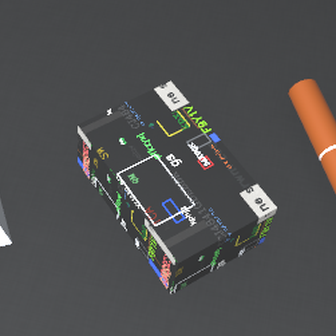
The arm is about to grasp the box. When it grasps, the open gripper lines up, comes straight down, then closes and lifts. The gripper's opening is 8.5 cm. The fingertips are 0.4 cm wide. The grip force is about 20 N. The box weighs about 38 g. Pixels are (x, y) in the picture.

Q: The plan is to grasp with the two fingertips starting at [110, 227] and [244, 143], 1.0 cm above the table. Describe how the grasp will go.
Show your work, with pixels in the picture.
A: Way in: clear.
The fingers overlap it by 2.3 cm from their tips.
Width at the pads: 5.5 cm
Once gripped, the pads press on it head-on.
Weight: about 38 g
Center of mass: [171, 183], 0.1 cm horizontally from the middle of where it's gripped
The pads can hold that.
Answer: It's held firmly, and lifts cleanly.
